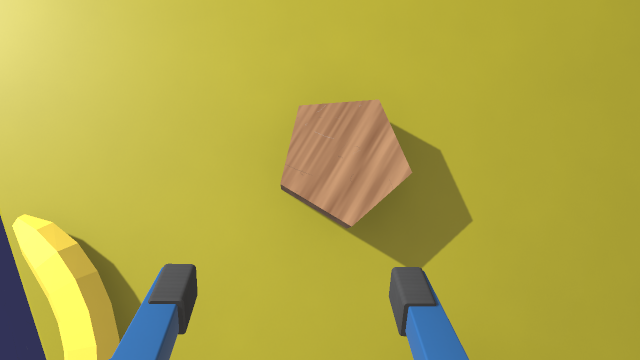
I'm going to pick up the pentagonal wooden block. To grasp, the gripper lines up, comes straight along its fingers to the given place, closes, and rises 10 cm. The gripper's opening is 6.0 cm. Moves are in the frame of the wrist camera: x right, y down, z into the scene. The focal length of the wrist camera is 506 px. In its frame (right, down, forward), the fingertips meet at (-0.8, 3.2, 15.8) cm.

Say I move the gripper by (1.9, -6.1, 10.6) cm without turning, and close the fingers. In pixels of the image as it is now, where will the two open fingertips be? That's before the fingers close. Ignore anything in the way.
(282, 121) and (397, 124)

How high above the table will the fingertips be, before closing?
1.0 cm

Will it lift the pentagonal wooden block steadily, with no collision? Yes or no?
Yes

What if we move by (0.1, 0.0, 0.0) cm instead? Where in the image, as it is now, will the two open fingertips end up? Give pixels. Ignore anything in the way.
(200, 280) and (393, 282)

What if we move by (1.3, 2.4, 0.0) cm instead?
(238, 357) and (430, 358)

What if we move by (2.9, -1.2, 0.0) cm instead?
(290, 239) and (481, 243)

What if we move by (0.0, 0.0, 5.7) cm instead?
(230, 253) and (371, 255)

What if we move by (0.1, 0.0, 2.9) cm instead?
(218, 264) and (380, 266)

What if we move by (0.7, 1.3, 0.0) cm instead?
(218, 322) and (410, 324)

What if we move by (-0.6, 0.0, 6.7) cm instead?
(220, 250) and (356, 252)
